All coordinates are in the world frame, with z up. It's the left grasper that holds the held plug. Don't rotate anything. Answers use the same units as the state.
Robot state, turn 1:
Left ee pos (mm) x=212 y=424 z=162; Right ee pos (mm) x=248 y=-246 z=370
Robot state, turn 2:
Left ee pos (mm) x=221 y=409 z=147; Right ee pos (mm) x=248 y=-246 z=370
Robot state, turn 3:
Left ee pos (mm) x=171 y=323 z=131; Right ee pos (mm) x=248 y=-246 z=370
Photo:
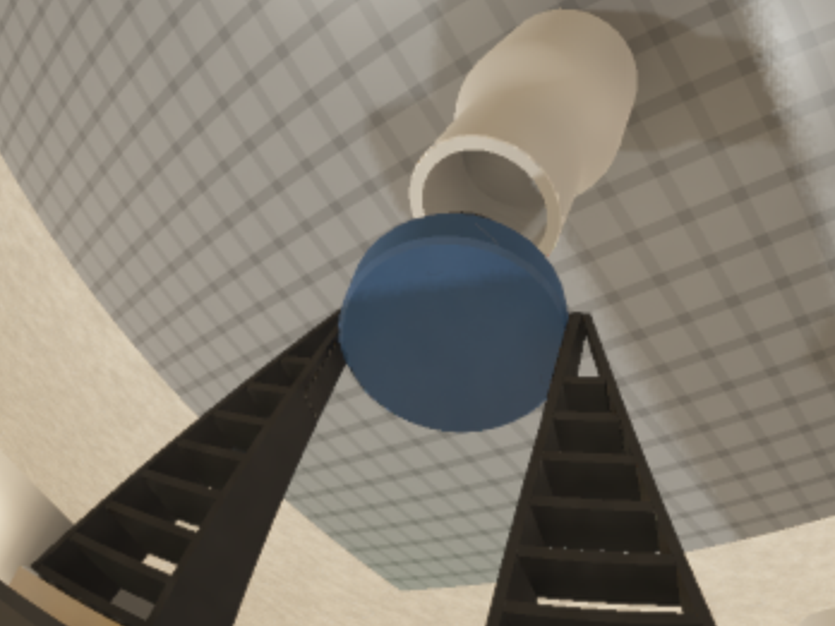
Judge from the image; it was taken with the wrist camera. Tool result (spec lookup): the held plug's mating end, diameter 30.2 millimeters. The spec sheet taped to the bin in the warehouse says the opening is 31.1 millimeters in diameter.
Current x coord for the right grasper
248 mm
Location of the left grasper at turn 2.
x=221 y=409 z=147
